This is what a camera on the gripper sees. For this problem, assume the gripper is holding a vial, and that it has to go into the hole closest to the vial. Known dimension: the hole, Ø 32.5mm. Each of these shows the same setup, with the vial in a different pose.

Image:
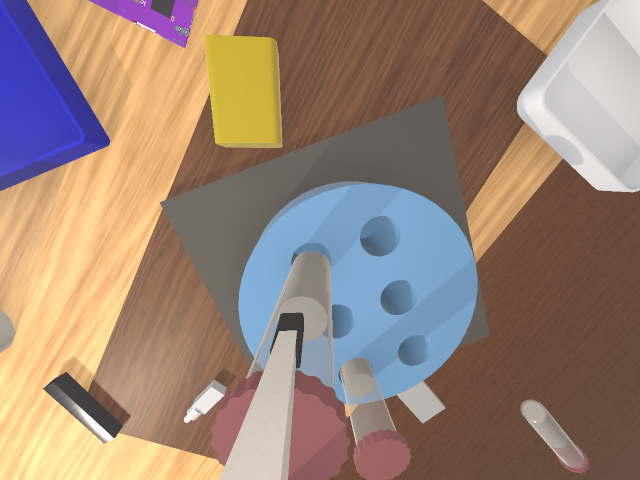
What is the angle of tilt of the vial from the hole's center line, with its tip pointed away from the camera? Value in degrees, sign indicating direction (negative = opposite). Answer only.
2

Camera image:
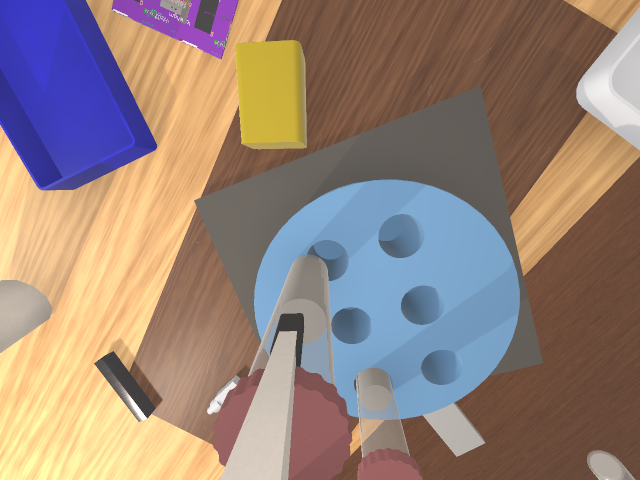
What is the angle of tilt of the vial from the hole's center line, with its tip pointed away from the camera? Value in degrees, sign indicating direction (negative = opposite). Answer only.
1

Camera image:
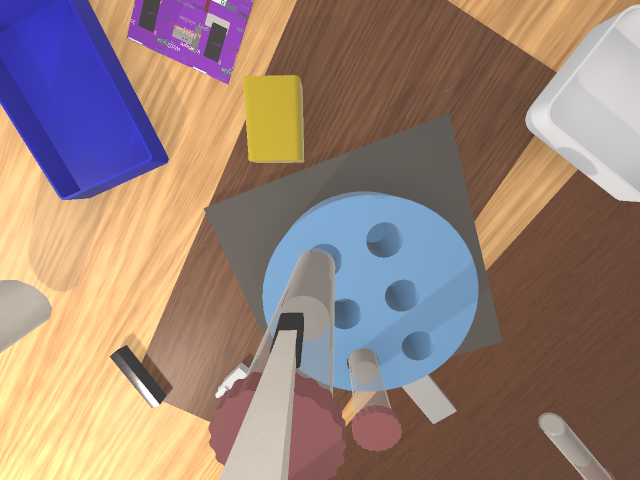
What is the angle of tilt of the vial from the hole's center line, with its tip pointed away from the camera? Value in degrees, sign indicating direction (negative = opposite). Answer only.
-2

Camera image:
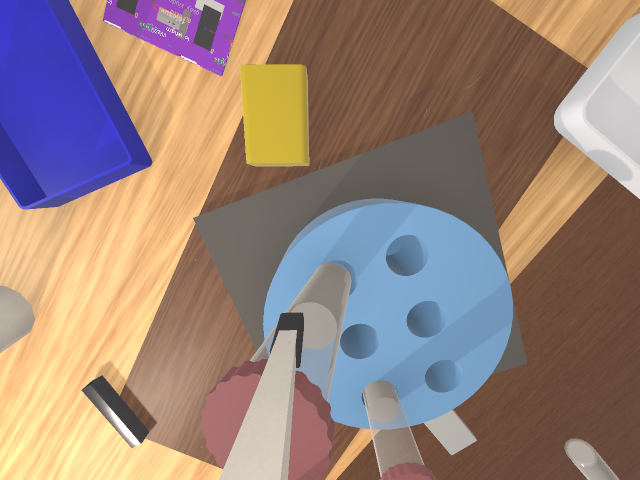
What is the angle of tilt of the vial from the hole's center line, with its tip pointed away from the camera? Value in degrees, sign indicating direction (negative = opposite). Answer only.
5

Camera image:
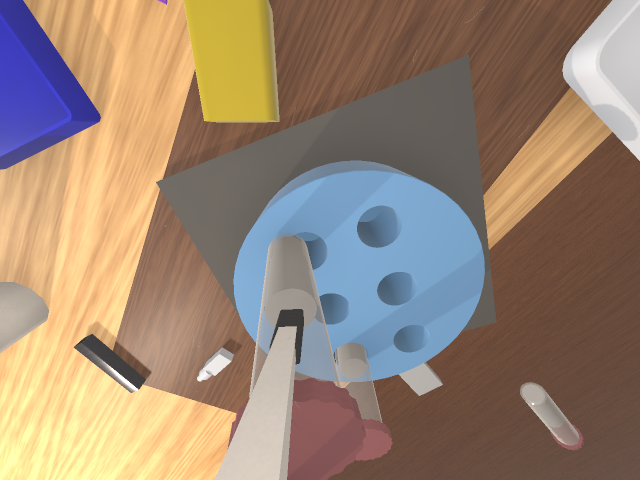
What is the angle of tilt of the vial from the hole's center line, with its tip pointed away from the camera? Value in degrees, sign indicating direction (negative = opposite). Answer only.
3

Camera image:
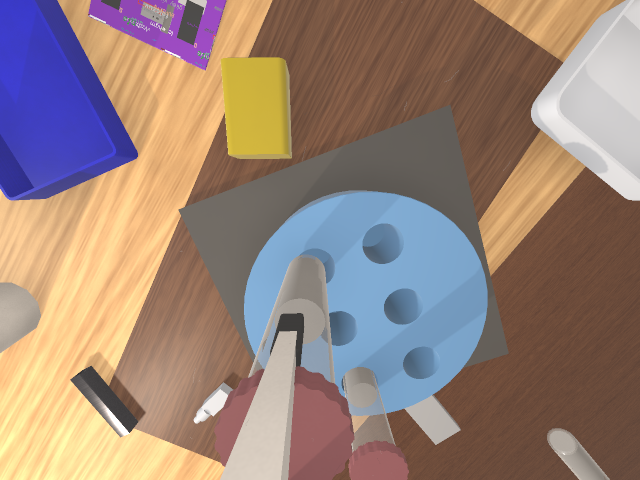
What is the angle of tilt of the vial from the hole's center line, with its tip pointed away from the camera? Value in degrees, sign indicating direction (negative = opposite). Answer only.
0

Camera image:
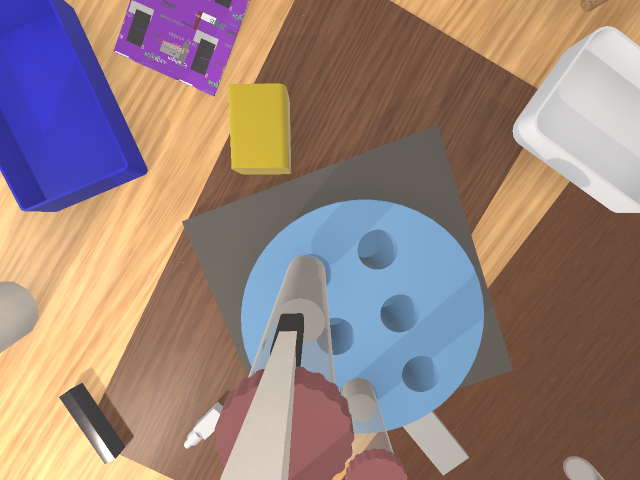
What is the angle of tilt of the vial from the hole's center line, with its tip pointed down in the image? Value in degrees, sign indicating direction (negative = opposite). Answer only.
-6

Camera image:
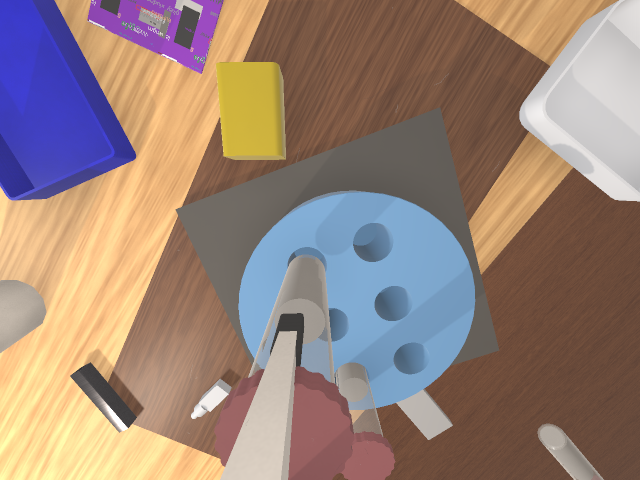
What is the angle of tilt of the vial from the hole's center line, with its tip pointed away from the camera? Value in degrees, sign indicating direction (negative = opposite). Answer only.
0
